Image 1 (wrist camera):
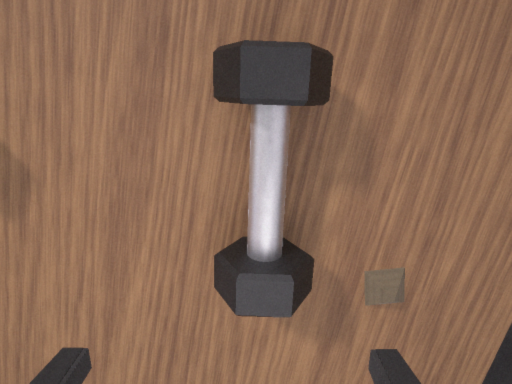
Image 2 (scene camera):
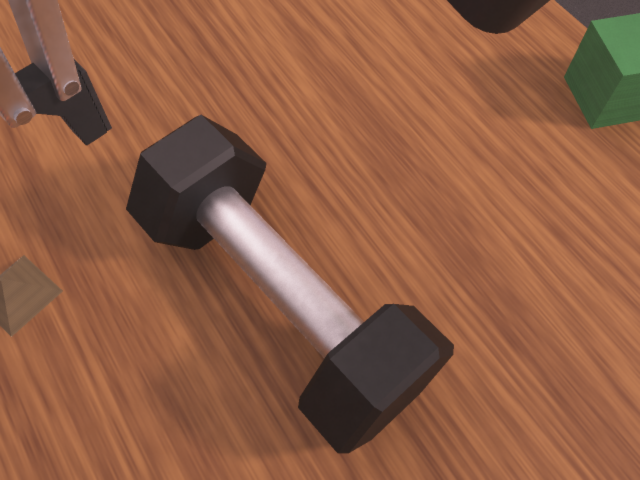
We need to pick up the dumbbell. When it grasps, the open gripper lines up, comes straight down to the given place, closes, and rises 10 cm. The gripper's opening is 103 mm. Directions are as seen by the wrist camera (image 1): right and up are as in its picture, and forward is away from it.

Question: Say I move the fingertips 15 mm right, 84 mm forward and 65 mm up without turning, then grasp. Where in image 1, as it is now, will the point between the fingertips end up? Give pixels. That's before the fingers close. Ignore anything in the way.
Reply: [264, 185]

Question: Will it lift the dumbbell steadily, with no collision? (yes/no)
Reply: no

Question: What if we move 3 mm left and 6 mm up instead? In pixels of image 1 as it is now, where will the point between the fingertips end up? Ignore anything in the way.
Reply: [220, 341]

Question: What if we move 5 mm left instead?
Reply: [215, 358]
